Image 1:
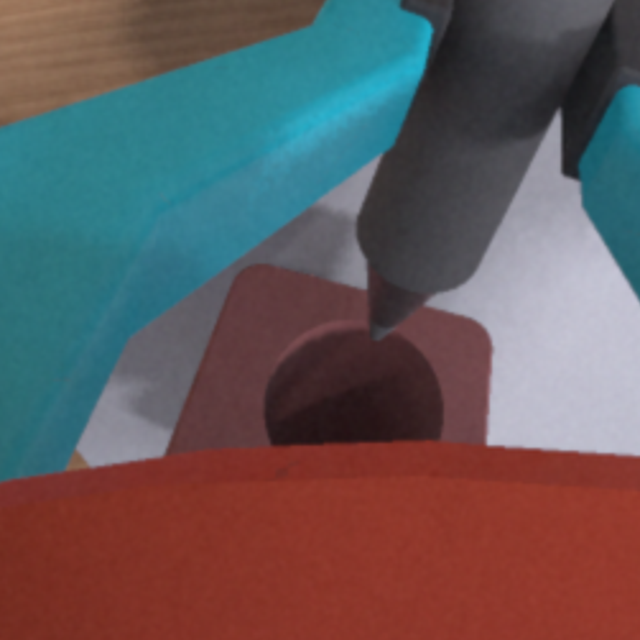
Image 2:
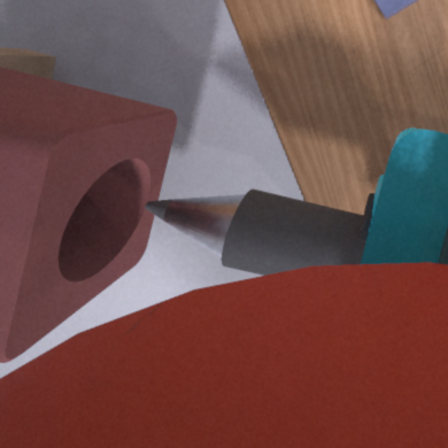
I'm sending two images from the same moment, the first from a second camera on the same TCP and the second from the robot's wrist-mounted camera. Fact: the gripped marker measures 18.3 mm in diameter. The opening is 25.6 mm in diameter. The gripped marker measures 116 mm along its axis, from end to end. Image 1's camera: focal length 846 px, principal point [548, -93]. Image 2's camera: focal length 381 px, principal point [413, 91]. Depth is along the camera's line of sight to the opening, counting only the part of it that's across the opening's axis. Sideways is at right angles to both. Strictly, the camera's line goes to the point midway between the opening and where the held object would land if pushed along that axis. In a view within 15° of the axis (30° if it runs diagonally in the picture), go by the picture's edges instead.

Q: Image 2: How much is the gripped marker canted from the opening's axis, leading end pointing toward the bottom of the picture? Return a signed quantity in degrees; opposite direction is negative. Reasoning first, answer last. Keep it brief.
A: Leading end at [147, 205]
30 mm back along its center line: [271, 233]
If it were straight, that would be at [271, 233]
The difference has a component of 0.0 px toward the bottom of the picture
At about 4.47 px/mm, that's 0.0 / 4.47 = 0.0 mm
Its rear end leans asin(0.0 / 30) = 0° that way
Answer: 0
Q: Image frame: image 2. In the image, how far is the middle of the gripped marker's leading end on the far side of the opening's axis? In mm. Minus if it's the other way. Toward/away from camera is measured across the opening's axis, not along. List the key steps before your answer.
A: Image 2: leading end at [147, 205], opening at [111, 216]
Image 1: leading end at [375, 335], opening at [357, 402]
Let g be the gap along the axis, d the offset away from image 2's camera, and s the offset downward in image 2
s ≈ -4.0 mm
In image 2 it looks 5.5 mm out along the axis: 0.89 g + 0.46 d + 0.01 s = 5.5
In image 1 it looks 8.8 mm out along the axis: 0.55 g + 0.81 d - 0.21 s = 8.8
Solving: g = 1.8 mm, d = 8.6 mm
Answer: 8.6
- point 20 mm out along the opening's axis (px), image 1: [398, 312]
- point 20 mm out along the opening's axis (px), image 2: [204, 238]
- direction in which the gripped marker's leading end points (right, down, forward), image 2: [-0.96, -0.26, -0.08]
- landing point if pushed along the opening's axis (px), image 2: [139, 203]
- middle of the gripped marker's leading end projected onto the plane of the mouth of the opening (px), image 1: [372, 343]
